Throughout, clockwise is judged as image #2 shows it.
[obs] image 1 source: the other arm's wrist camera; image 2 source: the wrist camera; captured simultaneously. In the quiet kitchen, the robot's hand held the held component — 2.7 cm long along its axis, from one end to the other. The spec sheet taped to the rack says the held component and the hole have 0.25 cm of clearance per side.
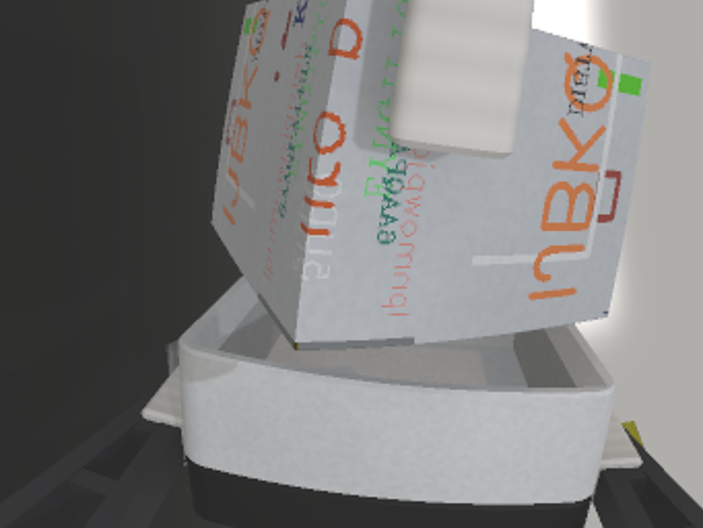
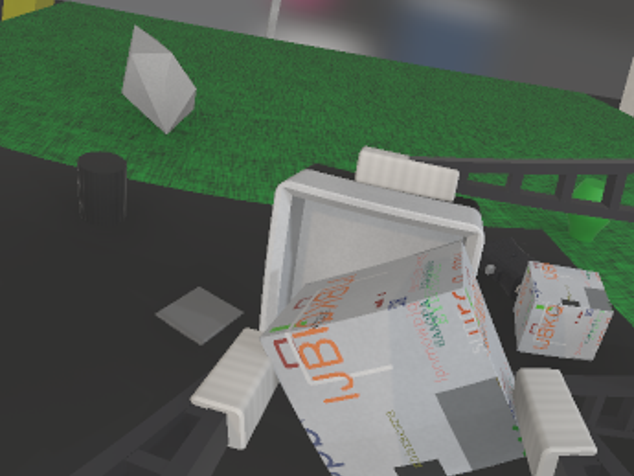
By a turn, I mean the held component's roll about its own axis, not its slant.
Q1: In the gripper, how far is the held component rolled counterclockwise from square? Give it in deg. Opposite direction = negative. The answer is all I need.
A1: 27

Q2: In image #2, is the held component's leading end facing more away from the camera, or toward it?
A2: Away

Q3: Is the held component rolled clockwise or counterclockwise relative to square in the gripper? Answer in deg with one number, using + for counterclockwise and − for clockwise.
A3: 27
